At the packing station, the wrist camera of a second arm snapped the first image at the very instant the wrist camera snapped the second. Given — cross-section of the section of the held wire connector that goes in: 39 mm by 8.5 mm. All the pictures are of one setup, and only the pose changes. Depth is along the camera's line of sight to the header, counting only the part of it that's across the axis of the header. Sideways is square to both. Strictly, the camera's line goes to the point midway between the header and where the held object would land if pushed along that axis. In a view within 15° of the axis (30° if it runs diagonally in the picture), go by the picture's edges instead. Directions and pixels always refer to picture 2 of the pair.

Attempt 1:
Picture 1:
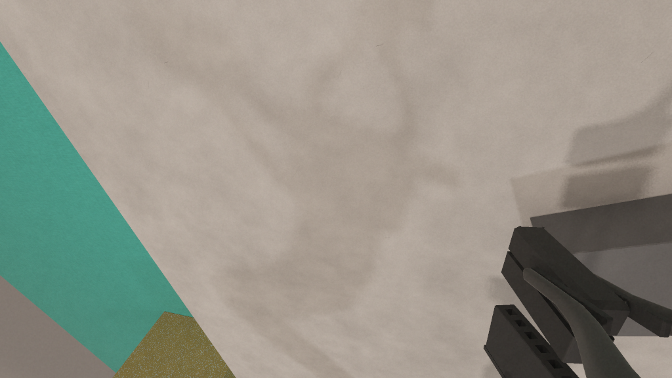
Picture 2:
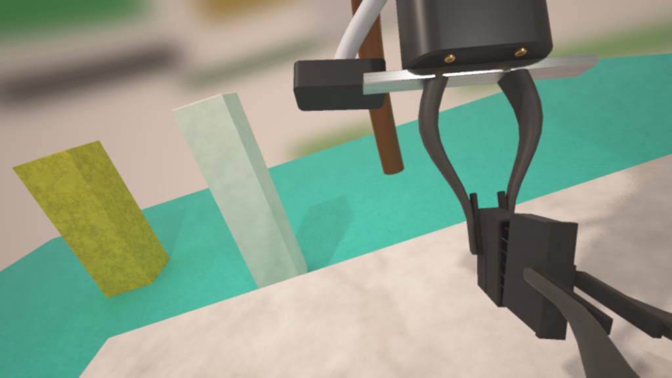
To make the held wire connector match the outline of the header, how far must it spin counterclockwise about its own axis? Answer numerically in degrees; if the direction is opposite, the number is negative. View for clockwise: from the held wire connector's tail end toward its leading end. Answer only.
6.8

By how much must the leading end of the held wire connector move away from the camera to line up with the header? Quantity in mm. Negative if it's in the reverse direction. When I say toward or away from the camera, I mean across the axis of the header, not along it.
5.9

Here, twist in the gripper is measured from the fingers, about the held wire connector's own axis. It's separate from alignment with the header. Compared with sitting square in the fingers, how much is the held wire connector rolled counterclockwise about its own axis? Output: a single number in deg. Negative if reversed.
0.0

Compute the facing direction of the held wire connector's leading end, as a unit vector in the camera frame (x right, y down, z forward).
[0.03, -0.08, 1.00]

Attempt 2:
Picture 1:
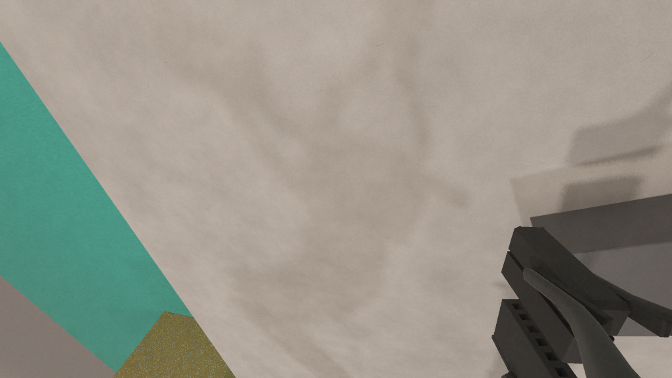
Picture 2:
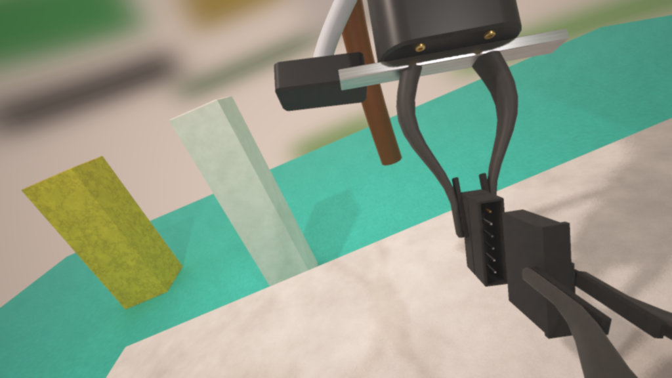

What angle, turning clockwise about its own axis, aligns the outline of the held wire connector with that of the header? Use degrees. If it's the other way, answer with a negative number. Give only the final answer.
-0.4

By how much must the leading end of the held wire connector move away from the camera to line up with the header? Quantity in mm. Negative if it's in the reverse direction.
-2.2

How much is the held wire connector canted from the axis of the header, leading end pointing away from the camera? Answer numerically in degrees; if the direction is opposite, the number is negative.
-1.5

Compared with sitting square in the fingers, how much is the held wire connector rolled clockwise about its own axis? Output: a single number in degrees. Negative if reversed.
-11.4

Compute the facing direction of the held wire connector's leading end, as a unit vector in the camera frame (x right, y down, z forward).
[0.00, -0.15, 0.99]
